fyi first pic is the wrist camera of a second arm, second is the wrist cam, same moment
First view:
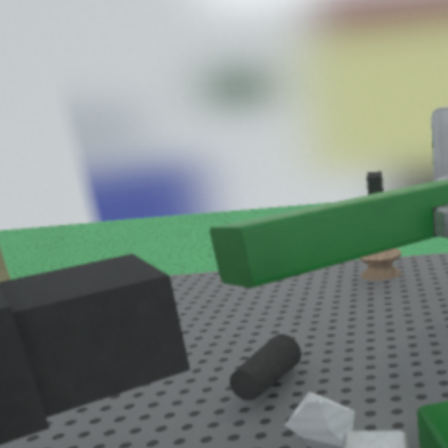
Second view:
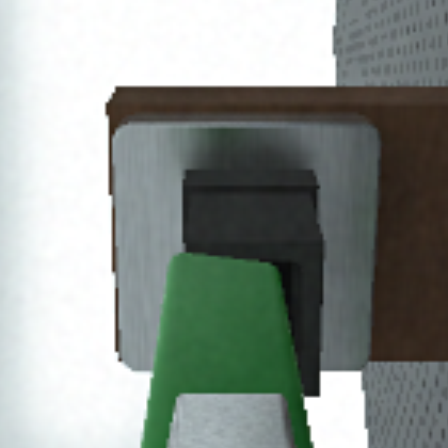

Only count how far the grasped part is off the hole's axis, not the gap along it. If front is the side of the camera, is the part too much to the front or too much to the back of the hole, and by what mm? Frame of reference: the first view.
Too much to the back, 7.4 mm.

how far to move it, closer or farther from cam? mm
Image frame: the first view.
closer, 7.4 mm

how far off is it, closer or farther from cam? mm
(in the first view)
farther, 7.4 mm

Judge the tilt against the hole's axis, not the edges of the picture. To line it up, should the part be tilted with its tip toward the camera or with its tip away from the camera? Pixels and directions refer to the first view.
Tilt it 2° with its tip away from the camera.

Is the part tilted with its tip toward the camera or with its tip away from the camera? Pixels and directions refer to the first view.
It's tilted 2° with its tip toward the camera.

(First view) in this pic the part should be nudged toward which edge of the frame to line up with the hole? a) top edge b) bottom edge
b

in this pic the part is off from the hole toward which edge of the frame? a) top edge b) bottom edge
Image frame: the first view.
a
